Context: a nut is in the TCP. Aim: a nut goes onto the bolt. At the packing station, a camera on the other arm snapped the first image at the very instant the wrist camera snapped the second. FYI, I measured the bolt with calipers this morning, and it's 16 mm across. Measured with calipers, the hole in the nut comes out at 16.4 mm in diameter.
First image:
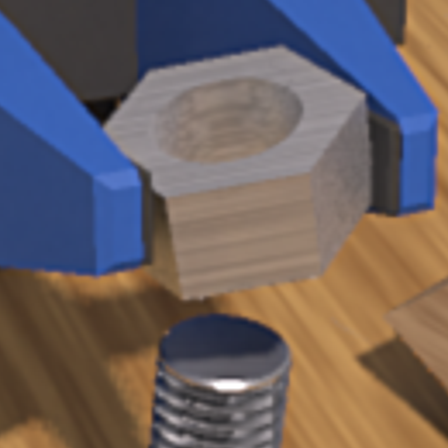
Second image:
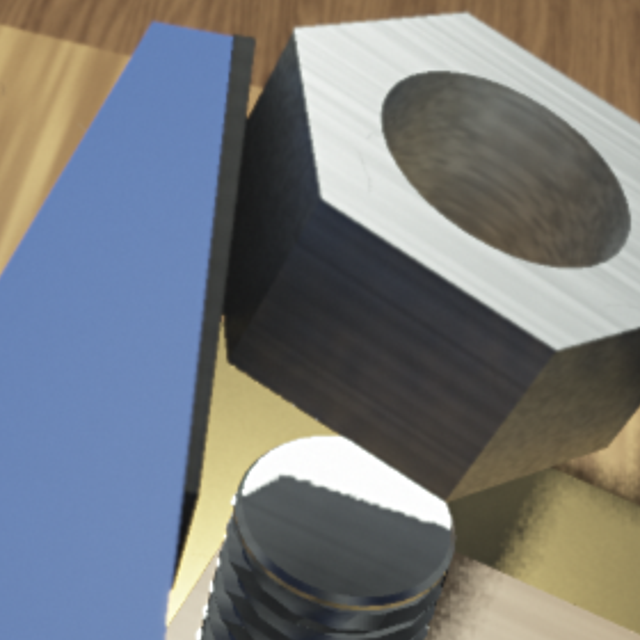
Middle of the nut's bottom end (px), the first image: [240, 223]
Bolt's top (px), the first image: [224, 347]
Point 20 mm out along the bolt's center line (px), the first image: [240, 196]
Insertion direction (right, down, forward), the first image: [0.02, 0.78, 0.63]
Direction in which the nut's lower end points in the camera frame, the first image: [0.23, 0.73, 0.65]
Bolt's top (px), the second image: [347, 514]
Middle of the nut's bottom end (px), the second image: [405, 321]
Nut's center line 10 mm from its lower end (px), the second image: [479, 209]
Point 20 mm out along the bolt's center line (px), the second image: [415, 295]
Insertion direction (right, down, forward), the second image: [-0.21, 0.74, 0.65]
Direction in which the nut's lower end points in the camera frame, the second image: [-0.42, 0.67, 0.62]
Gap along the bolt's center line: 17.1 mm
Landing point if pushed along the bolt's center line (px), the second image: [348, 505]
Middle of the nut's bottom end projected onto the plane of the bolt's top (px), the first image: [227, 351]

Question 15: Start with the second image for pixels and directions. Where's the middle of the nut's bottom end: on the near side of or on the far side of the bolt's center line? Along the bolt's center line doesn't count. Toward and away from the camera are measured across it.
Far side

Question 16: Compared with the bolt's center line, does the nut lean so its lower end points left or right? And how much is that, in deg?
12.6° left

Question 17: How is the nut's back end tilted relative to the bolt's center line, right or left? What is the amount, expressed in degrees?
12.6° right
